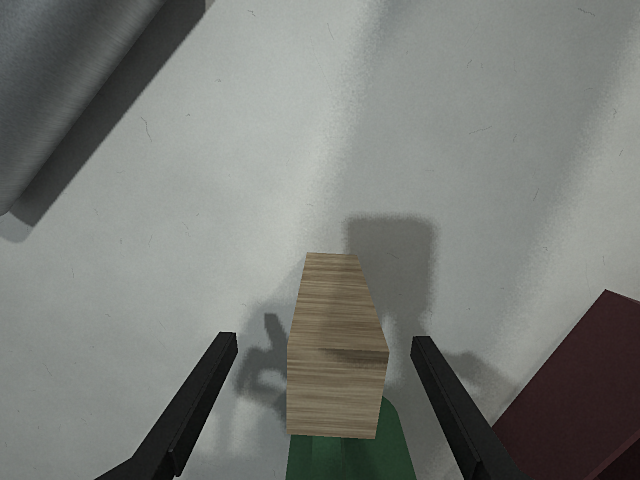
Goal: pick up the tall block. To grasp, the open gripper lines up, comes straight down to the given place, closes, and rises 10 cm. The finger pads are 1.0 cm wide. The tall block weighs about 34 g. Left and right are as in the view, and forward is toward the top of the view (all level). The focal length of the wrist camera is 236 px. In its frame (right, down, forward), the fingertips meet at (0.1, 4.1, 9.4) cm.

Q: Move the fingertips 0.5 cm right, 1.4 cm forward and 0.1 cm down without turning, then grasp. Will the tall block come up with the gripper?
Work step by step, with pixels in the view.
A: Open fingertips: (246, 309) and (426, 313)
Their height above the table: 3.8 cm
Way in: clear.
The fingers overlap it by 2.9 cm from their tips.
Width at the pads: 2.6 cm
Once gripped, the pads press on it head-on.
Weight: about 34 g
Center of mass: (331, 319), 0.7 cm horizontally from the middle of where it's gripped
The pads can hold that.
Answer: Yes.
